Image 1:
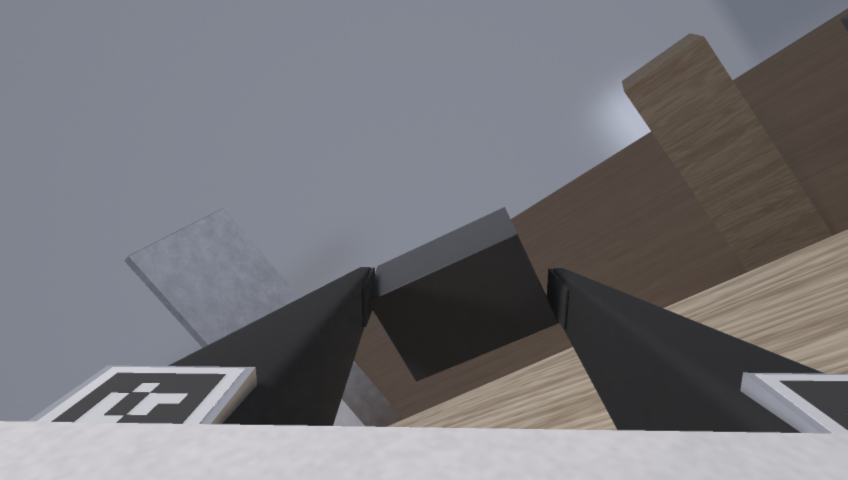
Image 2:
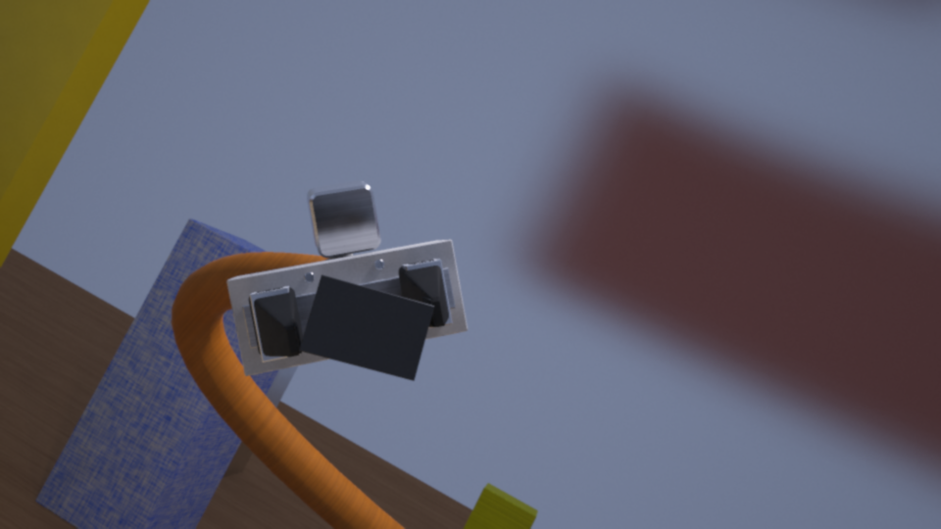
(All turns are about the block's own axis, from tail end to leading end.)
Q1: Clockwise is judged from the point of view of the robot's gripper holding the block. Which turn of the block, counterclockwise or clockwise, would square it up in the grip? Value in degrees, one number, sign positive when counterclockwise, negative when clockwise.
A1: -27
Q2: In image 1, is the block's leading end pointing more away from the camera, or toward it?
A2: away
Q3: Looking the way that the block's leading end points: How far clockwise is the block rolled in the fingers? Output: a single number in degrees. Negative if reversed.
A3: -27
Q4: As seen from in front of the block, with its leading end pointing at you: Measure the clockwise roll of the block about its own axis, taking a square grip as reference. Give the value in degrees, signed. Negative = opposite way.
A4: +27
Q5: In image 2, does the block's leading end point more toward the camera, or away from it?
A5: toward
